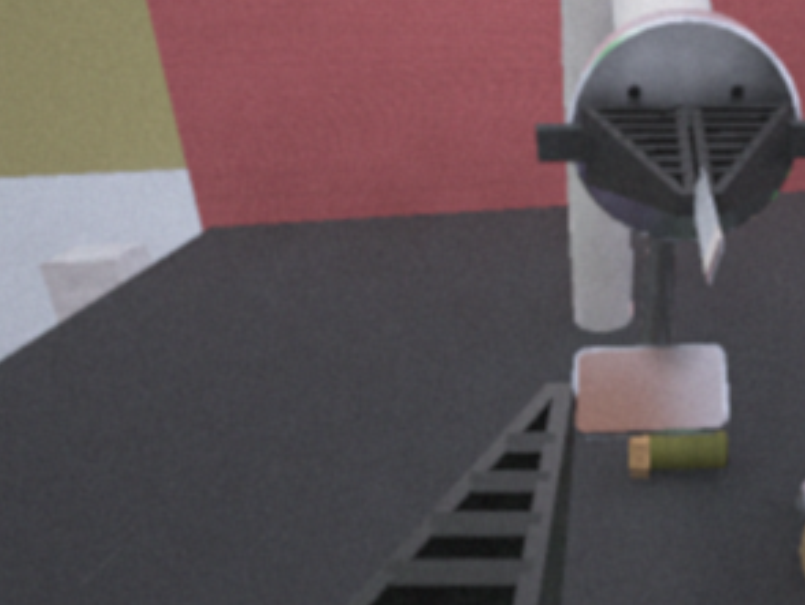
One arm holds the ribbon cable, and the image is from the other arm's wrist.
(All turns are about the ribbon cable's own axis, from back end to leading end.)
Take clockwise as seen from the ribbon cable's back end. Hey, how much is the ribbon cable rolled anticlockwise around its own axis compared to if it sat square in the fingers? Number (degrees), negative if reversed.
+17
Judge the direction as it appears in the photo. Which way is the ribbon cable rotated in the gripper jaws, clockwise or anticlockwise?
clockwise
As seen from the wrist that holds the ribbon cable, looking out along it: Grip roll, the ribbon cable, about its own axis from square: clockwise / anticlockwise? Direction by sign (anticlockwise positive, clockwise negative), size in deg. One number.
+17
